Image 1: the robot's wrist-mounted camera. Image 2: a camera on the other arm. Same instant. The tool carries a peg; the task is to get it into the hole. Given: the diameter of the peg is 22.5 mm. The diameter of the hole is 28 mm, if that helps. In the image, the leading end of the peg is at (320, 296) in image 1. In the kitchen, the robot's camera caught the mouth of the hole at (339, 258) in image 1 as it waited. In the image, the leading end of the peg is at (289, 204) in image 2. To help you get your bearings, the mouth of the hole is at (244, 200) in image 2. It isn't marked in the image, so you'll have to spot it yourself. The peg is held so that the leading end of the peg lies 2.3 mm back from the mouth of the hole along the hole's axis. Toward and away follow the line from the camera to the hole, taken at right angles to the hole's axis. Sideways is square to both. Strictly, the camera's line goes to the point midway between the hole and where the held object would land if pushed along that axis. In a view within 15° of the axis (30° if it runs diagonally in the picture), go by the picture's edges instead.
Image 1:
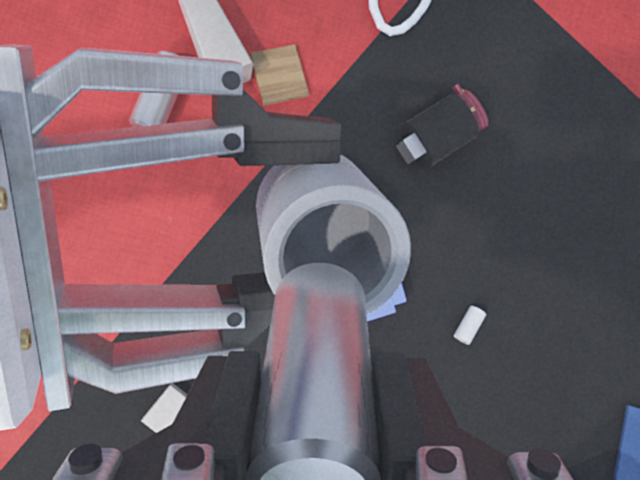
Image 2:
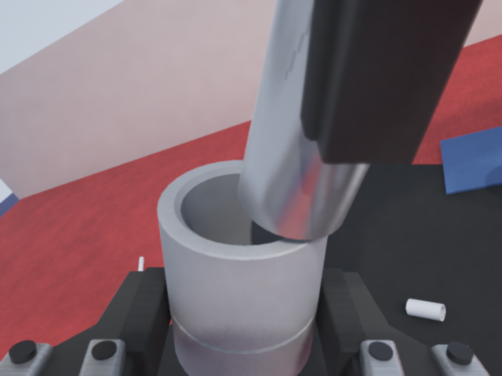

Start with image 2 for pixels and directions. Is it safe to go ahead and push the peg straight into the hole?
No. Tilt the peg's rear end 10° to the left and 9° away from the viewer, pivoting on its tip. Shift the peg 10 mm to the left and 4 mm away from the viewer. Then slide it straight in.
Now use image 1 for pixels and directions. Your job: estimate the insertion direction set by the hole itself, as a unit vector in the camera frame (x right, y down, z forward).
[-0.16, -0.36, 0.92]
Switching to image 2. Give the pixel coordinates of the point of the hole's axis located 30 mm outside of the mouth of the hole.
(245, 62)
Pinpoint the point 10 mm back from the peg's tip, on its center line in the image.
(302, 167)
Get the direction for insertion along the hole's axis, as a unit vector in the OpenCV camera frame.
[-0.02, 0.84, 0.54]
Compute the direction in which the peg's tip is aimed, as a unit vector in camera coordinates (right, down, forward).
[-0.17, 0.73, 0.66]
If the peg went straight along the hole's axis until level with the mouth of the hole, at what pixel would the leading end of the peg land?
(289, 213)
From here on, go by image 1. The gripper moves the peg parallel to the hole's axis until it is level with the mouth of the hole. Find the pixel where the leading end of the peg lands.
(318, 292)
